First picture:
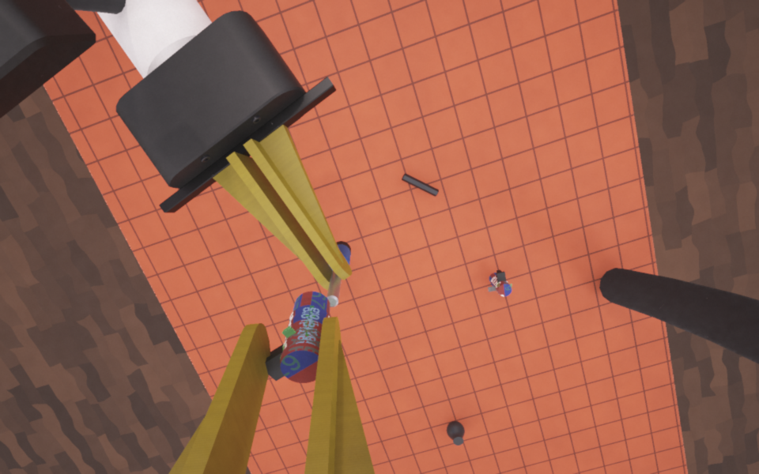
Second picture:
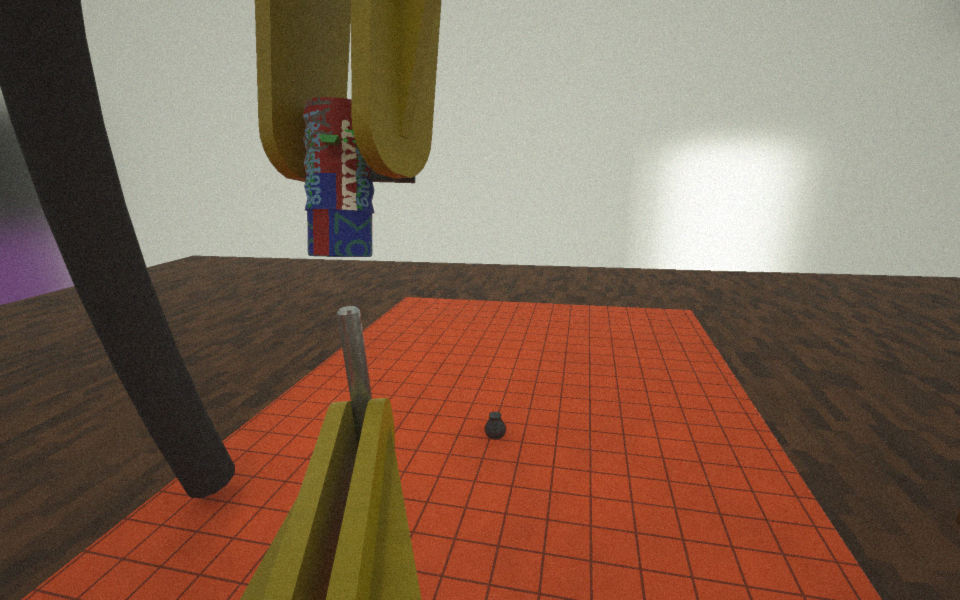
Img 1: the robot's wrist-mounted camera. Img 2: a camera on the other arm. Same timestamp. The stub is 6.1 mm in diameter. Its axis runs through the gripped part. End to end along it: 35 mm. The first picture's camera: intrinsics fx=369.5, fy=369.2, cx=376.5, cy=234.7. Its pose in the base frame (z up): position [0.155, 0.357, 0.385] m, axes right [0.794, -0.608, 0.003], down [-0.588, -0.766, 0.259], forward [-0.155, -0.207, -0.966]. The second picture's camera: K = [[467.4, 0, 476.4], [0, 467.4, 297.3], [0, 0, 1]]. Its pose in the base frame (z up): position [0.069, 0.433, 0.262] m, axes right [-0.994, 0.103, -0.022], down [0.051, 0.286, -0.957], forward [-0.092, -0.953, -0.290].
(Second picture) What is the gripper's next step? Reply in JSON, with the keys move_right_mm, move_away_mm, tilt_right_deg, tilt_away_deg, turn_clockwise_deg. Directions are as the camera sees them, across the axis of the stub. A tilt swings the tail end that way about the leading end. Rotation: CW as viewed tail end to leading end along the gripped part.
{"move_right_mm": -0.2, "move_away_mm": 8.9, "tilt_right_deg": -8, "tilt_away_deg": -8, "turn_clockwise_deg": 0}
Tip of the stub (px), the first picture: (331, 302)
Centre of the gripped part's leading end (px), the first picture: (312, 305)
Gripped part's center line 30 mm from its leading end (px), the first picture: (304, 356)
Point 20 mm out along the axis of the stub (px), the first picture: (328, 322)
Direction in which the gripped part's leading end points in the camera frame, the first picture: [-0.06, -0.43, 0.90]
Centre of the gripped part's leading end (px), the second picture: (340, 256)
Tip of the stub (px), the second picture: (347, 308)
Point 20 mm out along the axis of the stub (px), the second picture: (336, 235)
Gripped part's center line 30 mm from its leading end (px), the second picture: (339, 129)
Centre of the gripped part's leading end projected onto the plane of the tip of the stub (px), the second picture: (349, 317)
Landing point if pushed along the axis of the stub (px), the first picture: (316, 291)
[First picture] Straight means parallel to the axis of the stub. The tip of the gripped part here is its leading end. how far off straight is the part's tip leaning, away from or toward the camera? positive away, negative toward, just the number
-11°
